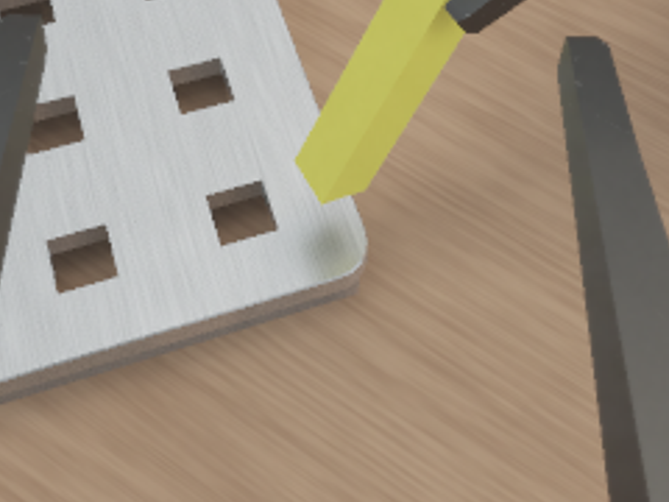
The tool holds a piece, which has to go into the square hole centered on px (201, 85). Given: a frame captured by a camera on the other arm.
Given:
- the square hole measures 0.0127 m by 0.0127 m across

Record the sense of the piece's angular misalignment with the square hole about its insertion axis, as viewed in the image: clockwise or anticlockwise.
anticlockwise
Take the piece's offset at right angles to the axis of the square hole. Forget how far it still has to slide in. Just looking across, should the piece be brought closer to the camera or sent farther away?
farther away
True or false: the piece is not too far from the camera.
True
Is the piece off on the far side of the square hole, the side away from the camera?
No
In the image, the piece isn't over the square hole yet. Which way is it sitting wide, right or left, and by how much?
Right, 26.8 mm
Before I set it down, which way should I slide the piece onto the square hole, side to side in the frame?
Left
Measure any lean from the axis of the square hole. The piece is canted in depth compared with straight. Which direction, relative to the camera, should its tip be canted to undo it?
Away from the camera
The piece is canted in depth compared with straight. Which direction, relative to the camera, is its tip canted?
Toward the camera
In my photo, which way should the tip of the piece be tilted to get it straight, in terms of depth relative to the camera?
Away from the camera
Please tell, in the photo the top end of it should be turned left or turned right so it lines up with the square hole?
left
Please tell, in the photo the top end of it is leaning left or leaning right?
right
